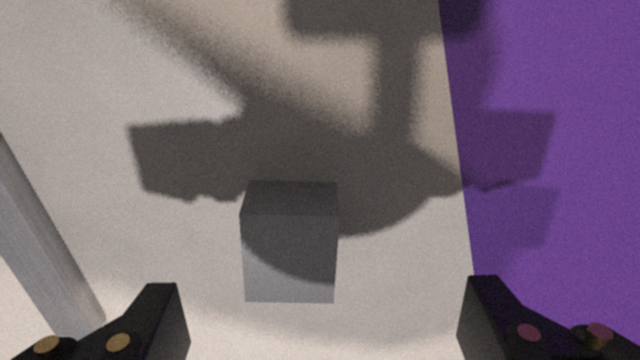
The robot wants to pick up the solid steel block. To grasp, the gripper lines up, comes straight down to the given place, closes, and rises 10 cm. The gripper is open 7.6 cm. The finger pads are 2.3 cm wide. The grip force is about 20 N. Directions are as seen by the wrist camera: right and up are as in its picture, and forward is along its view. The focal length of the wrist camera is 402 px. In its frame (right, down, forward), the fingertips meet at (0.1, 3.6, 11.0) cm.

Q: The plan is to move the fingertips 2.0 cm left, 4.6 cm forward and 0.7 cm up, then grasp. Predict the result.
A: It's held firmly, and lifts cleanly.
